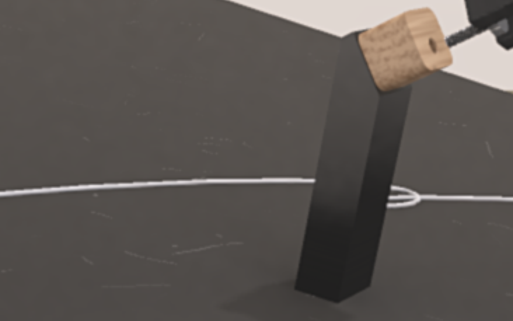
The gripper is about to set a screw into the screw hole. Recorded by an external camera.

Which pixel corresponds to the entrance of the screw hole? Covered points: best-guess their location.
(433, 46)
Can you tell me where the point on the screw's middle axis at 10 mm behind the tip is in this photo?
(471, 31)
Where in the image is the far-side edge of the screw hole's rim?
(436, 44)
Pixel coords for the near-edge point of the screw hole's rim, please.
(430, 47)
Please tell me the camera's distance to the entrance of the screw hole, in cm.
54.3 cm
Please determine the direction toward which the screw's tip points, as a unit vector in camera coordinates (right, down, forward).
[-0.67, 0.30, 0.68]
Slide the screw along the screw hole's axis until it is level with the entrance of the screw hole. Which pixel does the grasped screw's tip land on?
(432, 49)
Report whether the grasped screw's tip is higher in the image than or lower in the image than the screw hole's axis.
Lower
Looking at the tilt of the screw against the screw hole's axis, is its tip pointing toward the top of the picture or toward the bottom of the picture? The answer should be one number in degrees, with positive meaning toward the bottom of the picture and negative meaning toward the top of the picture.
0.3
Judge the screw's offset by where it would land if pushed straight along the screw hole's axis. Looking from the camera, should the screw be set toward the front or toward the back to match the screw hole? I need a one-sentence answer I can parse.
It should be set toward the back.
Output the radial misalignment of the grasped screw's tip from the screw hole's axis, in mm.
3
